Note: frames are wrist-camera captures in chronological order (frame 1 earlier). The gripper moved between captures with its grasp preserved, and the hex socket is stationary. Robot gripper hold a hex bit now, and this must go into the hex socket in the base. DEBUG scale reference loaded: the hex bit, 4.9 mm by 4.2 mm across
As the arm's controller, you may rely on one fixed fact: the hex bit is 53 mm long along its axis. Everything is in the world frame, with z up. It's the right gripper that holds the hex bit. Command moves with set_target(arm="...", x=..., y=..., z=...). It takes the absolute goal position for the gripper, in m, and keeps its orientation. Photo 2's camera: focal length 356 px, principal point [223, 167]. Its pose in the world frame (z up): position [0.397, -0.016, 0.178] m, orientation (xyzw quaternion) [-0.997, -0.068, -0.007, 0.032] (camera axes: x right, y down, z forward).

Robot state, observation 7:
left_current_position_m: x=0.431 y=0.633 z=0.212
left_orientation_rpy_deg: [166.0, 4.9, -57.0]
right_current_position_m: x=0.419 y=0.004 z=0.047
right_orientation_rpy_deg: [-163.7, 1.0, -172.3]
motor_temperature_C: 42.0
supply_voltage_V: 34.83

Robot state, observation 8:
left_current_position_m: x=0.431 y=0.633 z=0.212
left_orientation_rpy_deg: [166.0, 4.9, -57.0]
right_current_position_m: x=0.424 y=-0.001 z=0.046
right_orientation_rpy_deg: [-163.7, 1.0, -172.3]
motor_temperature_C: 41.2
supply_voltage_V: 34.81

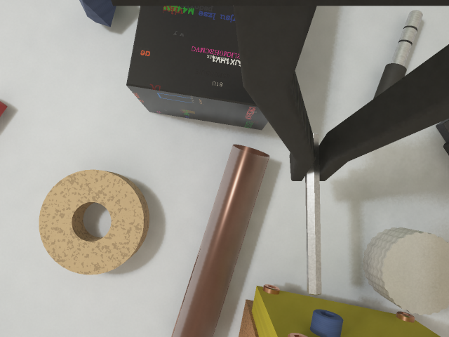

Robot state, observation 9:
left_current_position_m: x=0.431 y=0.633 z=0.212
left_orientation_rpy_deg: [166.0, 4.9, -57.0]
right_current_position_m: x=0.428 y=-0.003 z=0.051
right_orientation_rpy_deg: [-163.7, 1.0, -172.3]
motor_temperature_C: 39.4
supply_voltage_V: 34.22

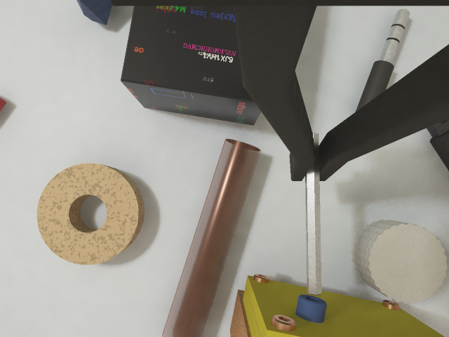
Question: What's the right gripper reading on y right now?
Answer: -0.003
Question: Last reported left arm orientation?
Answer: [166.0, 4.9, -57.0]
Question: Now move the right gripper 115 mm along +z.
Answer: set_target(arm="right", x=0.428, y=-0.003, z=0.166)
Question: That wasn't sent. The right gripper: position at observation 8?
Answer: x=0.424 y=-0.001 z=0.046
